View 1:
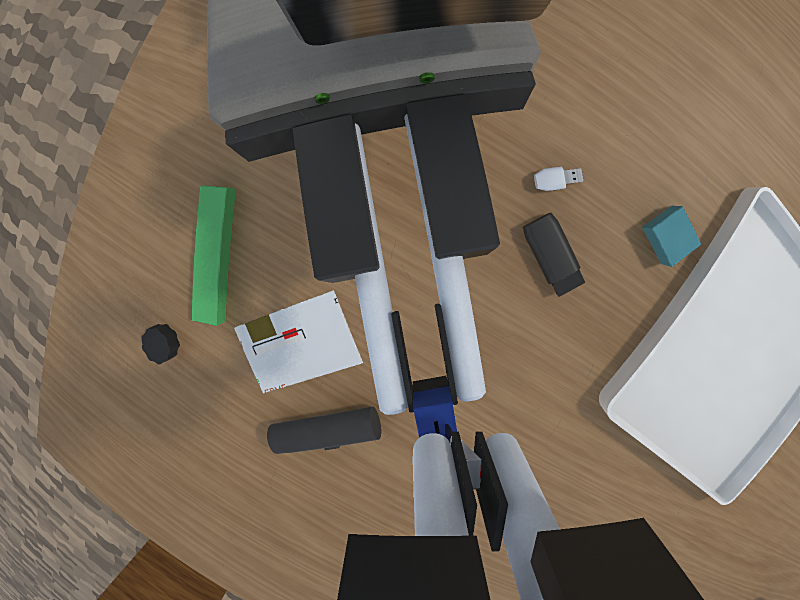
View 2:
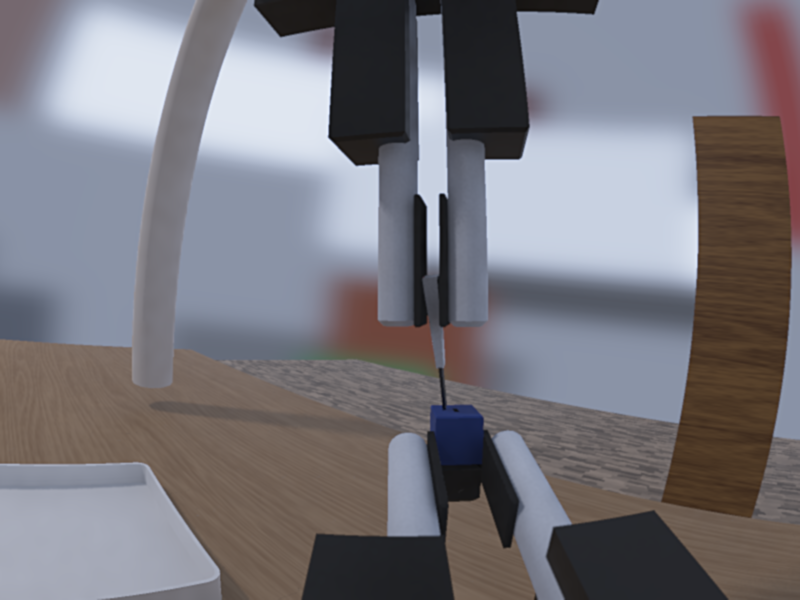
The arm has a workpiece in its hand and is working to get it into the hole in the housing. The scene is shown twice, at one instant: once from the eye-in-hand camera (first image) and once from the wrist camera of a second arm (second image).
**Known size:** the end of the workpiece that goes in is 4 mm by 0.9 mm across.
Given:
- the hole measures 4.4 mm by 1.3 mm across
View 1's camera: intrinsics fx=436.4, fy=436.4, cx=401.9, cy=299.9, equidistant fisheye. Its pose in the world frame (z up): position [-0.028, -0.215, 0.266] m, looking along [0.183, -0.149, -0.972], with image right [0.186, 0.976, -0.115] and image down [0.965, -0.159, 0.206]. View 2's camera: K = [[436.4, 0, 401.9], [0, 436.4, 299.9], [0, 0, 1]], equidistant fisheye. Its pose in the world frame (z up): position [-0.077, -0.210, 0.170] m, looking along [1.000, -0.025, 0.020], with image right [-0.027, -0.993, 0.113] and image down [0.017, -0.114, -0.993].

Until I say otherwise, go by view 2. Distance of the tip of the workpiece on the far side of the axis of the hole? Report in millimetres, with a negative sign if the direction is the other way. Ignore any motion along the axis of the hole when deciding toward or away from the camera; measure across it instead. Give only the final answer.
0.7
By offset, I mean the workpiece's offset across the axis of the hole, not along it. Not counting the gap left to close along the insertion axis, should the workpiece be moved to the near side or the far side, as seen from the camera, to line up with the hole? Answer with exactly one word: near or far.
near
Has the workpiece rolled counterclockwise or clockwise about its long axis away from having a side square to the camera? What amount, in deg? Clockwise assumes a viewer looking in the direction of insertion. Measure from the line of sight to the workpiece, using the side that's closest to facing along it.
Hard to tell from this view: somewhere between 25 degrees clockwise and 6 degrees counterclockwise. A closer look or another angle would help.
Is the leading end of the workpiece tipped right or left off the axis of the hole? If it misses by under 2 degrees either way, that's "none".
Right
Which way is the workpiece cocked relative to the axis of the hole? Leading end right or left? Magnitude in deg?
Right, 6 degrees
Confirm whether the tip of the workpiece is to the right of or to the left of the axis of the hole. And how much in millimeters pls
Left, 2.9 mm
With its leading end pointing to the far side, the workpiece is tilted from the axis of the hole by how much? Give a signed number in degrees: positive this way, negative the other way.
10
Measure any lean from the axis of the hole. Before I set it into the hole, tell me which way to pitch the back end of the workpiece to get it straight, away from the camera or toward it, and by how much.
Away from the camera by 10°
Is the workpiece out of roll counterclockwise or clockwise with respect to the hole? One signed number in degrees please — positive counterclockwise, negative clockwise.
-12
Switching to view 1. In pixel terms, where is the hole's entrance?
[436, 427]
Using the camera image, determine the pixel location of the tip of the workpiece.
[446, 429]
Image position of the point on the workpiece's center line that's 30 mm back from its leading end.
[468, 467]
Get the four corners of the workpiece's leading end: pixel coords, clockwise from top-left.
[445, 423], [447, 423], [447, 435], [444, 435]
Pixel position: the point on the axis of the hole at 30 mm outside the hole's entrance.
[443, 483]
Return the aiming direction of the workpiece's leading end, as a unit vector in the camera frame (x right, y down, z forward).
[-0.09, -0.03, 1.00]
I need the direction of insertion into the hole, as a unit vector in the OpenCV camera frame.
[0.01, -0.21, 0.98]
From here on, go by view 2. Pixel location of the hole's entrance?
[455, 410]
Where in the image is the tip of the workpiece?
[444, 407]
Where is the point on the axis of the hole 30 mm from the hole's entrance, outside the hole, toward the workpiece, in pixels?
[457, 296]
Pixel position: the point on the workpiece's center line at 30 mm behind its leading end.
[433, 296]
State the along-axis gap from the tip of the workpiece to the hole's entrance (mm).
0.5 mm
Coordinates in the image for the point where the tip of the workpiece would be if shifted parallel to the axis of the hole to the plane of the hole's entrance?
[444, 409]
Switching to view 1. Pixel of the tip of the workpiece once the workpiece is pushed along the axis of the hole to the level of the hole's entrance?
[446, 428]
